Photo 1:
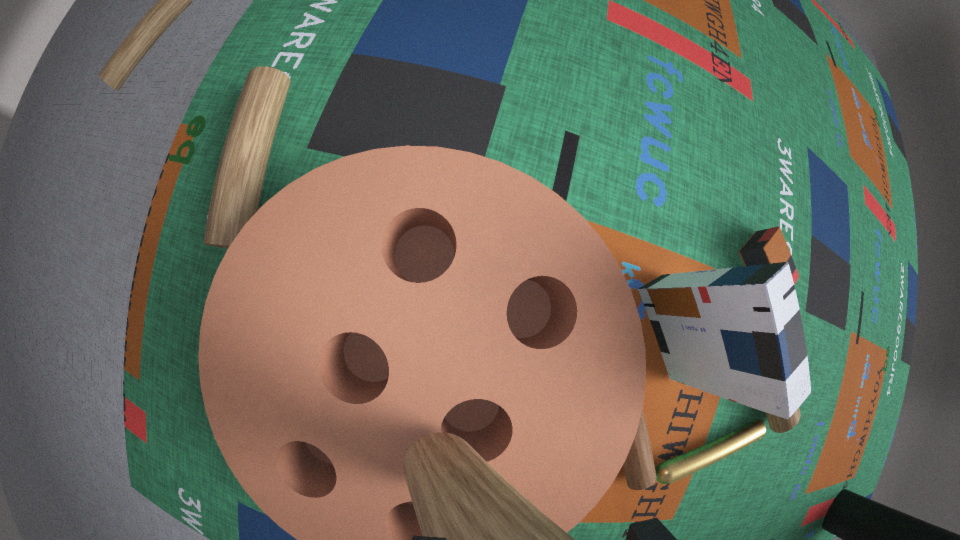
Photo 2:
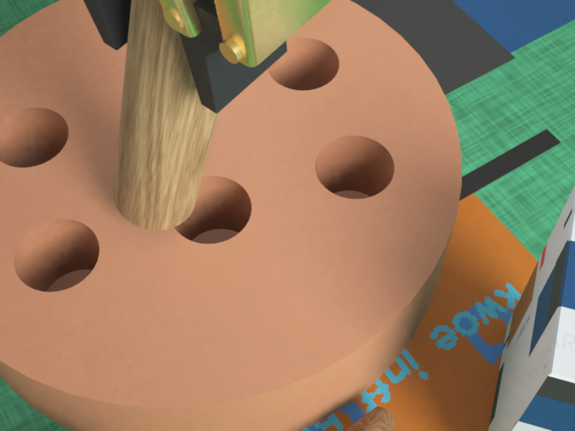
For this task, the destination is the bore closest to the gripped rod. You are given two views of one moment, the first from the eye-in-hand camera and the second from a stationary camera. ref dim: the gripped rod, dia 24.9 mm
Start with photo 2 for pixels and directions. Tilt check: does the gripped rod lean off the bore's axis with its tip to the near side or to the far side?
Far side
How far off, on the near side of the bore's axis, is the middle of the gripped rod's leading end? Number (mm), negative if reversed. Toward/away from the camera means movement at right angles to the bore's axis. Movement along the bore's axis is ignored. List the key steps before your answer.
Photo 2: tip at [155, 194], bore at [210, 208]
Photo 1: tip at [440, 466], bore at [476, 432]
Let g be the gap along the axis, d the offset away from photo 2's camera, and s the offset to the right in photo 2
s ≈ -15.5 mm
In photo 2 it looks 7.0 mm out along the axis: 0.57 g + 0.82 d + 0.04 s = 7.0
In photo 1 it looks 9.1 mm out along the axis: 0.4 g - 0.66 d - 0.64 s = 9.1
Solving: g = 6.2 mm, d = 5.0 mm
So: -5.0
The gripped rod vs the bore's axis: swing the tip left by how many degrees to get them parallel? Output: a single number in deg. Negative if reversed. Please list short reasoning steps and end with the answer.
Tip at [155, 194]
50 mm back along its center line: [173, 89]
If it were straight, that would be at [125, 80]
The difference has a component of 45.3 px right
At about 4.02 px/mm, that's 45.3 / 4.02 = 11.3 mm
Its back end leans asin(11.3 / 50) = 13° that way, so its tip points left
So: -13
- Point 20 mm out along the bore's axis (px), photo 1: [482, 457]
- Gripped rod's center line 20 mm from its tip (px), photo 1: [453, 489]
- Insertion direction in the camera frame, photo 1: [-0.10, 0.06, 0.99]
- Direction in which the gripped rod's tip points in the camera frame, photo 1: [-0.30, 0.20, 0.93]
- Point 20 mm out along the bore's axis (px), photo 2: [204, 170]
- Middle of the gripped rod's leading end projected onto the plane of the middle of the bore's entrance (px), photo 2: [158, 206]
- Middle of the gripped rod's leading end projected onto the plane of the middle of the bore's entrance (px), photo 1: [440, 458]
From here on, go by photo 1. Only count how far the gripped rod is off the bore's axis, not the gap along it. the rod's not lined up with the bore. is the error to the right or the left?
to the left
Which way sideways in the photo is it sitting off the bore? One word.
left
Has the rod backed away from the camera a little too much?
Yes
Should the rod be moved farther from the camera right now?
No
